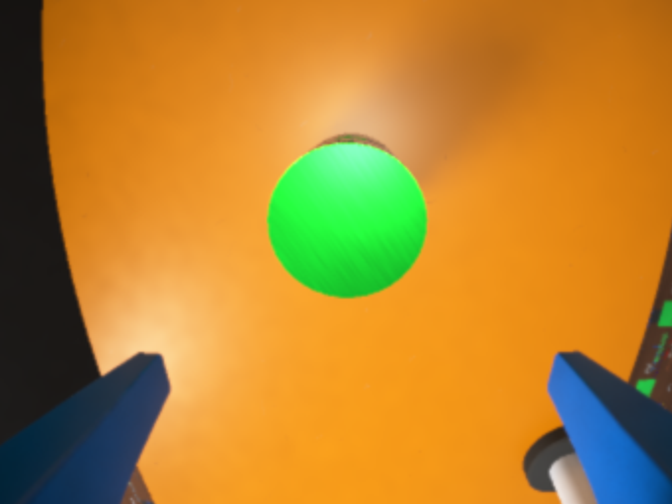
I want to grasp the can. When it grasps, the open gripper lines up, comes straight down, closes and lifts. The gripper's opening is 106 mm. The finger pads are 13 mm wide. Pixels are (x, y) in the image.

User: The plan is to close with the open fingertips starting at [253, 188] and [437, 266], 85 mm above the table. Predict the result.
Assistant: It's held firmly, and lifts cleanly.
